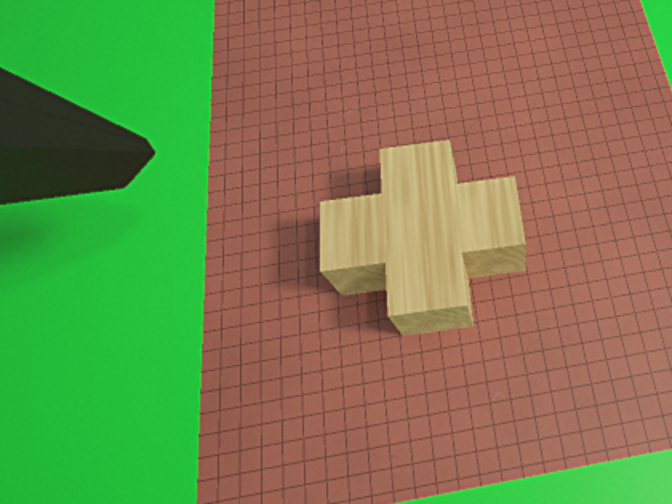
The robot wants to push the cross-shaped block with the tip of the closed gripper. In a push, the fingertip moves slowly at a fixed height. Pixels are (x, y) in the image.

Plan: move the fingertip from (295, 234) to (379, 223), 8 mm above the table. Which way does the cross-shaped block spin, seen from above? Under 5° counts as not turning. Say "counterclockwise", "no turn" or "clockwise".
clockwise
